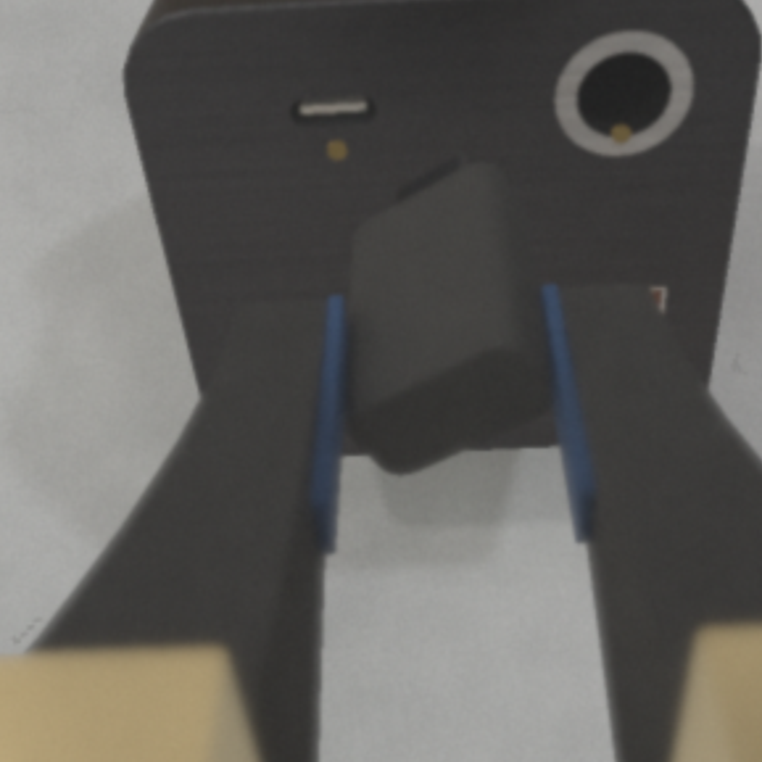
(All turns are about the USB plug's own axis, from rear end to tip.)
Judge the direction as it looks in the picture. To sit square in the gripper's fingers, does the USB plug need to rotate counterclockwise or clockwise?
clockwise
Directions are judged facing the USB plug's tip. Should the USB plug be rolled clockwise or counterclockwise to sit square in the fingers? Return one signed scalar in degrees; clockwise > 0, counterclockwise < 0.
-30
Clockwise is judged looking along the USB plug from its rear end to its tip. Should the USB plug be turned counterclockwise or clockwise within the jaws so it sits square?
clockwise
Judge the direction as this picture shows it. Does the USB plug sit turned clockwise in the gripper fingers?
no
